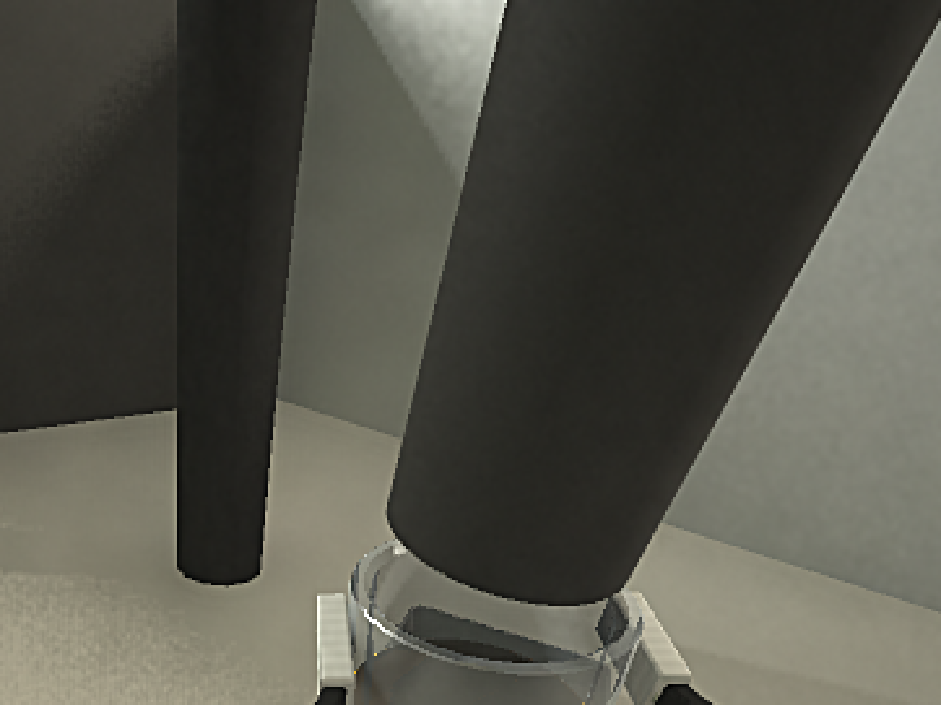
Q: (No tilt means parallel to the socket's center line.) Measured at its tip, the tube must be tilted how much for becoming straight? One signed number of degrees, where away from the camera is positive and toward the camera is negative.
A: -4°
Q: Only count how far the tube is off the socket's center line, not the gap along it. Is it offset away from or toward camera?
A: Away
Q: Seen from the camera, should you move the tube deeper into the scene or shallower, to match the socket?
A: Shallower
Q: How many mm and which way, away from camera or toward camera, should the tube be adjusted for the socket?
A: 3.1 mm toward the camera.
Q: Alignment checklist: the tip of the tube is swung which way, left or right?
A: left
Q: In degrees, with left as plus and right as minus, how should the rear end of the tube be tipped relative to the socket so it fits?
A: +8°
